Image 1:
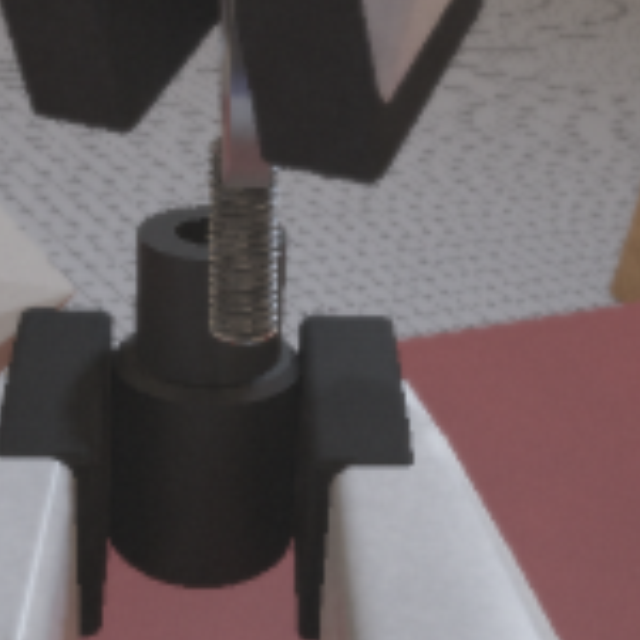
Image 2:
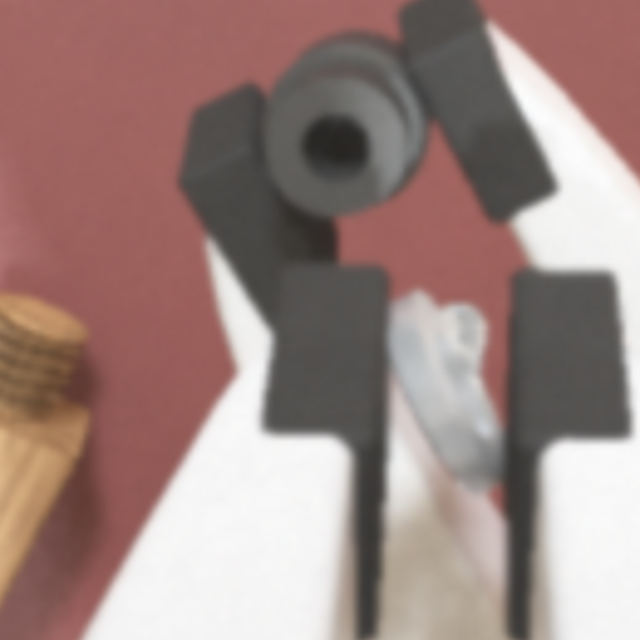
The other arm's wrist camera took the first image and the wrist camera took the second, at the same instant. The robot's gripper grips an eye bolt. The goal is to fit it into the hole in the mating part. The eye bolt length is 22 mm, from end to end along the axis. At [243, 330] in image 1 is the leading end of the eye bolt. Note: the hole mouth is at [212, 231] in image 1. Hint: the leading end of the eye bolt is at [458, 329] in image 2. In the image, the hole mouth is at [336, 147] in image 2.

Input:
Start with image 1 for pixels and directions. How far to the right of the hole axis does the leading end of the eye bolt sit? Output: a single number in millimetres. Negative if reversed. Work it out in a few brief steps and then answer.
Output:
Tip at [243, 330], hole at [212, 231]
Gap along the axis ≈ 0.2 mm
Pushed straight in, it lands at [242, 334]
Its miss has a component of 34.9 px to the right
Scale that way ≈ 16.05 px/mm
Offset = 34.9 / 16.05 = 2.2 mm
Answer: +2.2
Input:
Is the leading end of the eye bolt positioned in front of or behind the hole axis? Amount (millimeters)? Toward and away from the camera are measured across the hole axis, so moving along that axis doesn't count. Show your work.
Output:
Tip at [243, 330], hole at [212, 231]
Gap along the axis ≈ 0.2 mm
Pushed straight in, it lands at [242, 334]
Its miss has a component of 100.4 px toward the viewer
Scale that way ≈ 6.33 px/mm
Offset = 100.4 / 6.33 = 15.9 mm
Answer: in front, 15.9 mm
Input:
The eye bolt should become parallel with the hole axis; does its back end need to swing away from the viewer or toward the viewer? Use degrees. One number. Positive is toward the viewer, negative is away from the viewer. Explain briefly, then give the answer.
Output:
If it were straight, the eye bolt would be seen about 65° from end-on
It's seen about 66° from end-on
Its back end leans 66 - 65 = 1° away from the viewer, so its tip points toward the viewer
Answer: +1
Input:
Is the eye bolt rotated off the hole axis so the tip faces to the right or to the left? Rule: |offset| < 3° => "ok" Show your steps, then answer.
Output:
Tip at [243, 330]
10 mm back along its center line: [243, 162]
If it were straight, that would be at [251, 164]
The difference has a component of 7.6 px to the left
At about 18.17 px/mm, that's 7.6 / 18.17 = 0.4 mm
Its back end leans asin(0.4 / 10) = 2° that way, so its tip points to the right
Answer: ok
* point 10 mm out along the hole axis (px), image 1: [218, 89]
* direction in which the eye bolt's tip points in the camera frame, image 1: [0.00, 0.96, 0.27]
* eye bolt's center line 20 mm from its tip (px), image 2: [441, 414]
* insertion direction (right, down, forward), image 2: [-0.02, -0.10, 1.00]
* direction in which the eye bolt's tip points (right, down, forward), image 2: [0.03, -0.09, 1.00]
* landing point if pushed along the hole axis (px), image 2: [458, 328]
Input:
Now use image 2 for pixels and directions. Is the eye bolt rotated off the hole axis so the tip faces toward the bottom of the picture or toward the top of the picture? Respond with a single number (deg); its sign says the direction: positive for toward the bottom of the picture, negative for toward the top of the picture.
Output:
0
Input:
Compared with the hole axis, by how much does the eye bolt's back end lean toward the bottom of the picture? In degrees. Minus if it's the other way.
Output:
0
